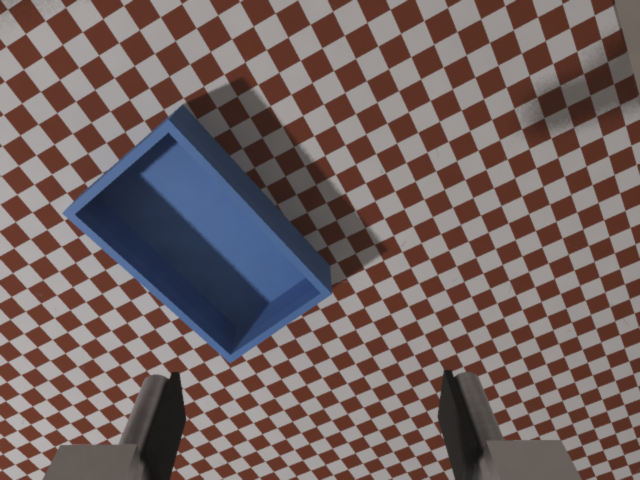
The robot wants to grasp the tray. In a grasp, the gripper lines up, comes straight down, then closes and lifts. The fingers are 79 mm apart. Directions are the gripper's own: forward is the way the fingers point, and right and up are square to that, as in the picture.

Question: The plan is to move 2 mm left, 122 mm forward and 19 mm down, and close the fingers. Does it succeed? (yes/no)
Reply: yes

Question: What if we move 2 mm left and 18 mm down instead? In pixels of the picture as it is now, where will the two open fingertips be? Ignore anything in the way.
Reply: [182, 439] and [427, 436]

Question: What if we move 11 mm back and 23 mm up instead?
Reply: [165, 359] and [457, 356]

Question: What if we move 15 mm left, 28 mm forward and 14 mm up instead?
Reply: [151, 305] and [383, 304]

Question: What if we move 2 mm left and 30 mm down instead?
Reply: [186, 464] and [424, 462]

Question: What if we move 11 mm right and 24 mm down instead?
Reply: [224, 450] and [464, 448]

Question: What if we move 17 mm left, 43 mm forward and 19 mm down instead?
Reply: [166, 356] and [367, 355]

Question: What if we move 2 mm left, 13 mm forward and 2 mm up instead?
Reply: [184, 361] and [426, 359]

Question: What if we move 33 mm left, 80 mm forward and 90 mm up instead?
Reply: [109, 50] and [327, 50]
